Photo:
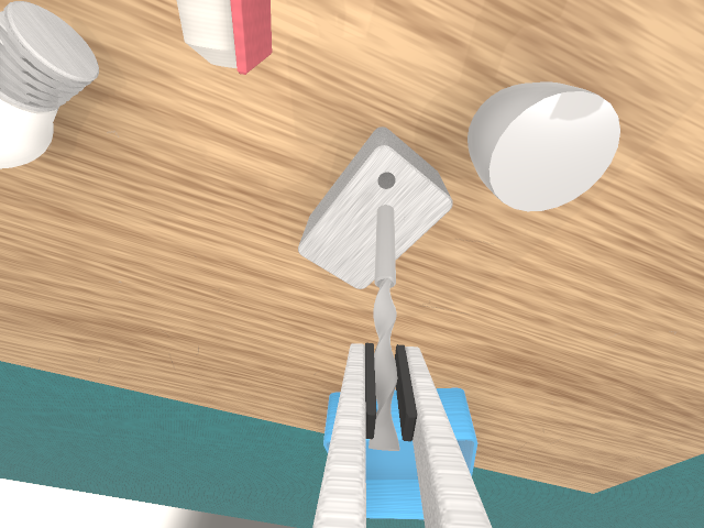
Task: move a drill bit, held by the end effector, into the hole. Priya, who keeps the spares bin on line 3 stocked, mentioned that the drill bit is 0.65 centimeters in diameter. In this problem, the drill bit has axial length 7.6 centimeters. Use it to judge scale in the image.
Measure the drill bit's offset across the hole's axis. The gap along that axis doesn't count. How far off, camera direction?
7 mm too far from the camera.
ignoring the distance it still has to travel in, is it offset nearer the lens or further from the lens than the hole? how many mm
further from the lens, 7 mm
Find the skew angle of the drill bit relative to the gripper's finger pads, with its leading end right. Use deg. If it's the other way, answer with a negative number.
1.6
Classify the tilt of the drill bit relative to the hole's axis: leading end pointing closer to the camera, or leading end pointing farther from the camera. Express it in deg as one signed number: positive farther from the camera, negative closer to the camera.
-12.3
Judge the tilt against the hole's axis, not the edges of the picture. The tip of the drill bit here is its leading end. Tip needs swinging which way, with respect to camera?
Away from the camera.
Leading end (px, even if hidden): [385, 210]
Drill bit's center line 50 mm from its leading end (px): [384, 332]
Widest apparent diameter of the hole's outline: 18 px
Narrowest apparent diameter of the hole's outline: 17 px
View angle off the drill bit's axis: 39.6°
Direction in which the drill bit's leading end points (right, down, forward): [0.07, -0.75, 0.66]
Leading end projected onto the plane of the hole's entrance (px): [384, 197]
